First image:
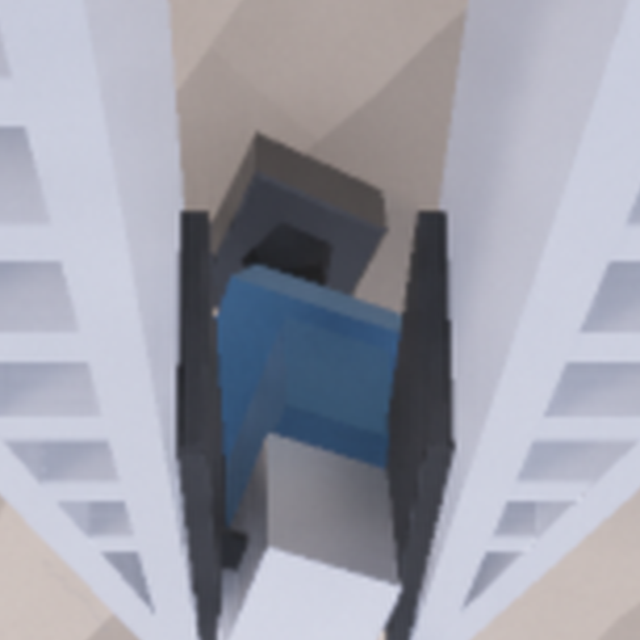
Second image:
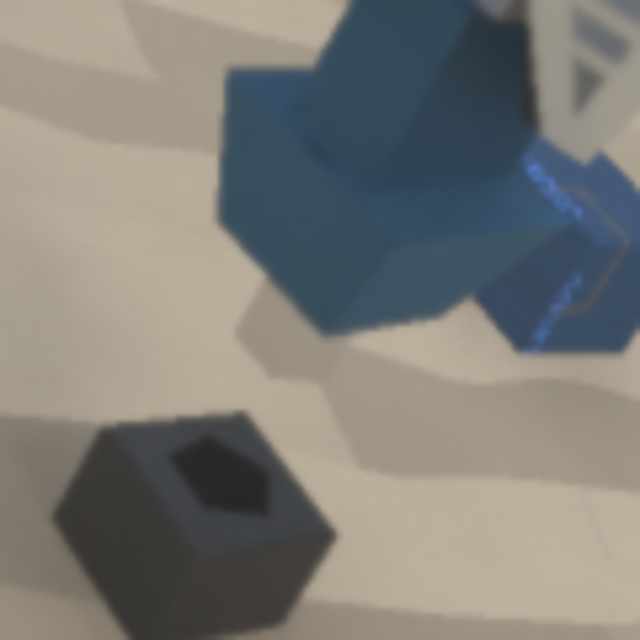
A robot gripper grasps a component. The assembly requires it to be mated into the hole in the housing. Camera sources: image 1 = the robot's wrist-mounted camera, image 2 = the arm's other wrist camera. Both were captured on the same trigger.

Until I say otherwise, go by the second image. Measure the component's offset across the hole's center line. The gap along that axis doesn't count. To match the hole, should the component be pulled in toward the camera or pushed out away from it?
Pushed out

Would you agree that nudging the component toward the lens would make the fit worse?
Yes
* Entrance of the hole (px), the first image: (289, 266)

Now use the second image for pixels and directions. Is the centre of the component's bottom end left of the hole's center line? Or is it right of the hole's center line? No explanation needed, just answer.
Left
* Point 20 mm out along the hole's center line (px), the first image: (292, 365)
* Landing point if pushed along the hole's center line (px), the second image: (208, 477)
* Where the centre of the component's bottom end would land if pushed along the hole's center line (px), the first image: (296, 254)
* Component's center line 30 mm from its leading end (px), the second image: (476, 18)
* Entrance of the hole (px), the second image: (223, 476)
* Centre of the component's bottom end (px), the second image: (281, 352)

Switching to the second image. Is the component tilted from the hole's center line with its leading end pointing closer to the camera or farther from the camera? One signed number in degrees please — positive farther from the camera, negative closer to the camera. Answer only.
0.4
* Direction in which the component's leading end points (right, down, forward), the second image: [-0.48, 0.80, 0.36]
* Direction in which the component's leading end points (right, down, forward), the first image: [0.00, -0.58, 0.81]
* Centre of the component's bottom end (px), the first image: (299, 312)
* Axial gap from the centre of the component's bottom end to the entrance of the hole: 12 mm
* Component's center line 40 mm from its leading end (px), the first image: (305, 560)

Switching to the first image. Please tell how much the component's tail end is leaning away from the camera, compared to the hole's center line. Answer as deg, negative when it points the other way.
-0.4
